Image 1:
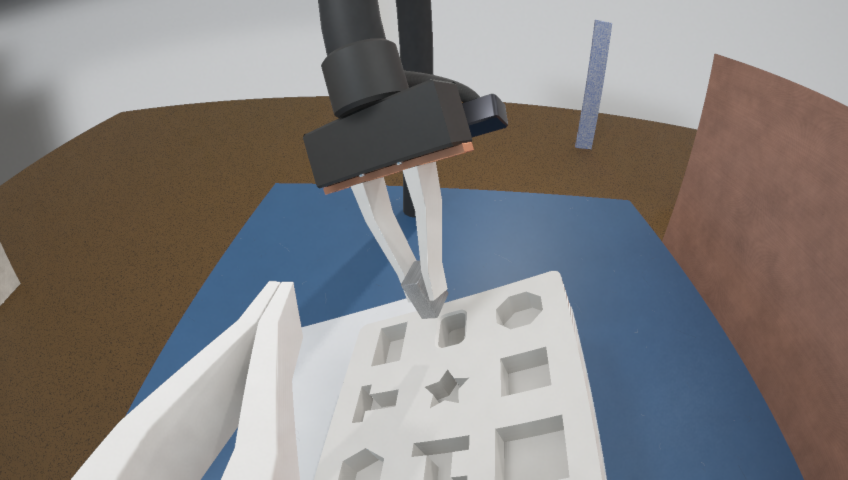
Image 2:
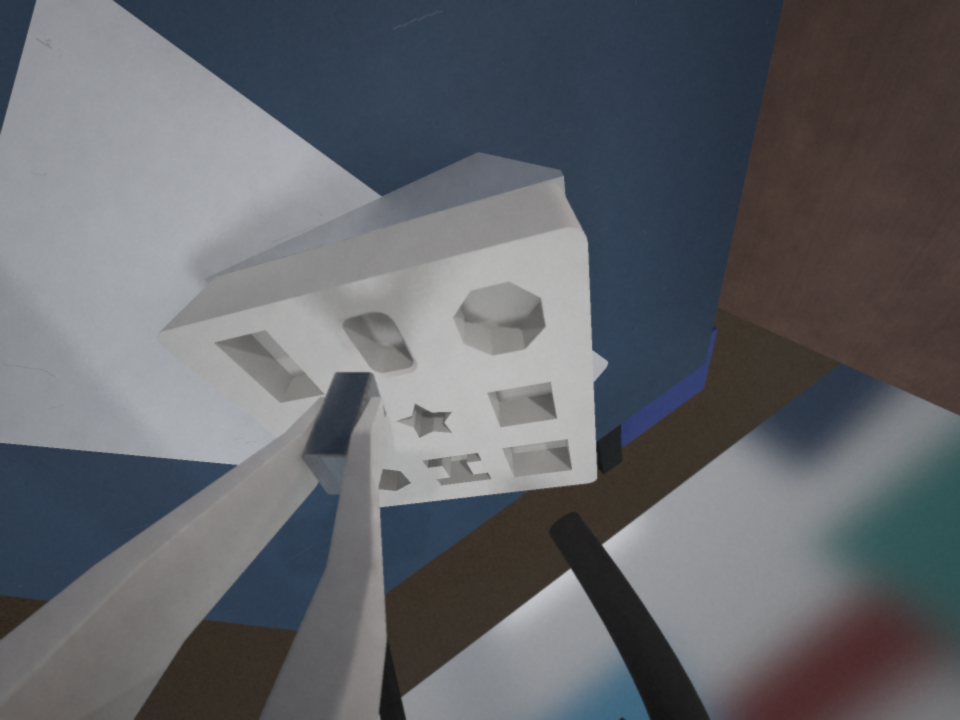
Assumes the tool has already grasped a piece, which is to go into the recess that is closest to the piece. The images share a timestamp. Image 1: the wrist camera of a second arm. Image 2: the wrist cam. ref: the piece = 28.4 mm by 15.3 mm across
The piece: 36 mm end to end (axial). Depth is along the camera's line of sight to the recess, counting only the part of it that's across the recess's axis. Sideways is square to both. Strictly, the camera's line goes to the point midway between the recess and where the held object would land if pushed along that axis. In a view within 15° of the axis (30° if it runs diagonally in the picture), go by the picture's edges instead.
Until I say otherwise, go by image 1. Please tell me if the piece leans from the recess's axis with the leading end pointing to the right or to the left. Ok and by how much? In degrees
0°
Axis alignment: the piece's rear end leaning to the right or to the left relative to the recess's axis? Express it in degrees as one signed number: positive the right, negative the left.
0
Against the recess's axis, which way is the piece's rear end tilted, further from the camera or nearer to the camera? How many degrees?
0°
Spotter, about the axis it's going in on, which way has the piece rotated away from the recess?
Clockwise
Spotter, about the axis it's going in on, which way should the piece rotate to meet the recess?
Counterclockwise
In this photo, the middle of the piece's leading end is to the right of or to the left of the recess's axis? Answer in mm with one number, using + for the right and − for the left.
-1.8
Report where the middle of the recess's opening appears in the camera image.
x=451, y=328
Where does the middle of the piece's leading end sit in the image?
x=435, y=306
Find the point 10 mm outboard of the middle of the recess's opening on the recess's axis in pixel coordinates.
x=446, y=320
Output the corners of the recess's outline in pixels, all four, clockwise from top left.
x=440, y=316, x=465, y=309, x=463, y=340, x=436, y=347
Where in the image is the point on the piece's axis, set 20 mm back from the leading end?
x=424, y=287
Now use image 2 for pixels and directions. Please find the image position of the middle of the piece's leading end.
x=362, y=394
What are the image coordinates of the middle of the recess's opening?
x=379, y=348
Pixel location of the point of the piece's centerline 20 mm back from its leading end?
x=349, y=436
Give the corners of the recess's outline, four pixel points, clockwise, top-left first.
x=335, y=324, x=384, y=312, x=416, y=369, x=374, y=377
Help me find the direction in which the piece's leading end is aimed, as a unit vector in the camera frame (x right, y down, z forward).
[0.00, -0.71, 0.71]
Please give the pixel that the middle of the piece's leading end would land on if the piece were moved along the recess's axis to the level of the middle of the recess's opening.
x=375, y=349
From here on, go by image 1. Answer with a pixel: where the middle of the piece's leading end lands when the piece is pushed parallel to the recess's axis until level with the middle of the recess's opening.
x=449, y=329
